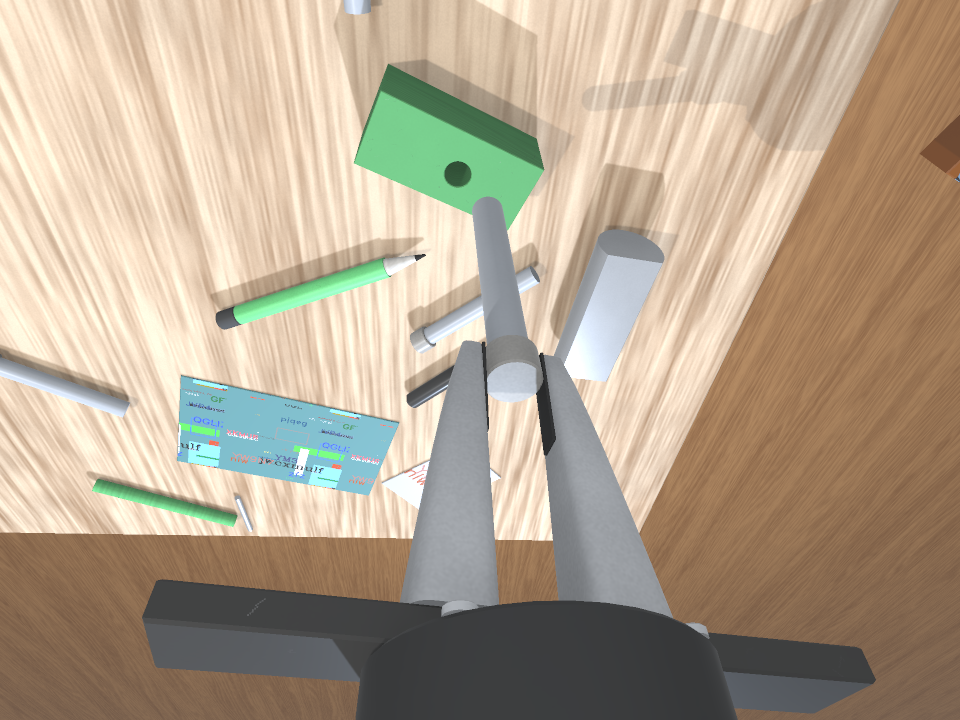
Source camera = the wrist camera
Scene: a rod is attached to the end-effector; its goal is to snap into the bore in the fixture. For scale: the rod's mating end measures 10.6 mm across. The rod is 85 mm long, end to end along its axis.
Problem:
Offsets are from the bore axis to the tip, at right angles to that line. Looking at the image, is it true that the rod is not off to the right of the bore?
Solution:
No
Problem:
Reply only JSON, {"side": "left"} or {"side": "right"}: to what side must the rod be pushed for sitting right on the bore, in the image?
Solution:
{"side": "left"}
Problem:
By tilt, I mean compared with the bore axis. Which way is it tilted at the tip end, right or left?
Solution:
left
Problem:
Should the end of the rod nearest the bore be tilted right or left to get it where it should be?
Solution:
right
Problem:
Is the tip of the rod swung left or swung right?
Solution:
It's swung left.
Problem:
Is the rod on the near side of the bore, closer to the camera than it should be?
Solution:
Yes
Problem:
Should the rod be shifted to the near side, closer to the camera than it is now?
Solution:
No
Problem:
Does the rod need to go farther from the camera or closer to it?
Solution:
Farther from the camera, by 16.0 mm.
